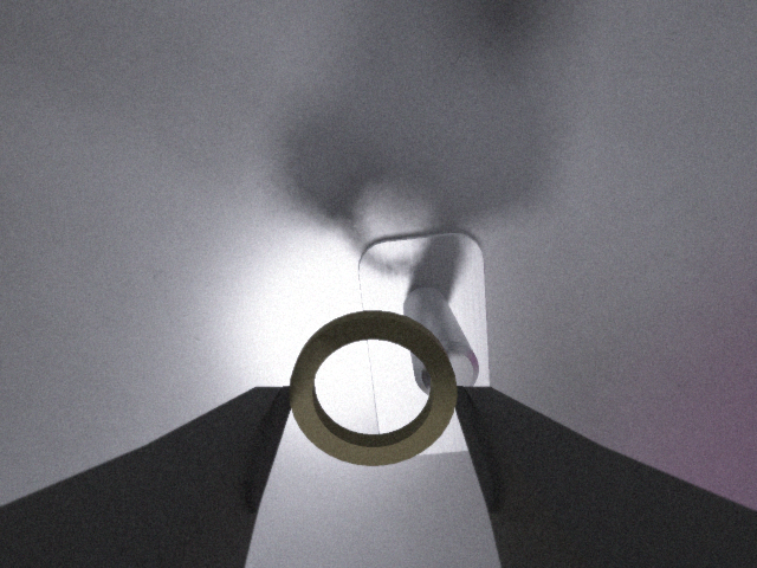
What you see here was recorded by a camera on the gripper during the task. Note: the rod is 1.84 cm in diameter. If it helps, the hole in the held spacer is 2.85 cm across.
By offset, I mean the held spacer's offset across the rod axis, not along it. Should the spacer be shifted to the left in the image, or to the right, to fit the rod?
It should be shifted to the right.
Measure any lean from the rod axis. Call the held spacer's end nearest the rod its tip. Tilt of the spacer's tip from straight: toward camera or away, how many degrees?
Toward, 2°
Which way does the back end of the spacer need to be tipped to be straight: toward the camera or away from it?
The back end needs to be tipped toward the camera.
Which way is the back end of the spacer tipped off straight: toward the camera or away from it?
The back end is tipped away from the camera.
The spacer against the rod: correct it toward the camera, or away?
away
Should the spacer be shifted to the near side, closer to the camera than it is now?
No
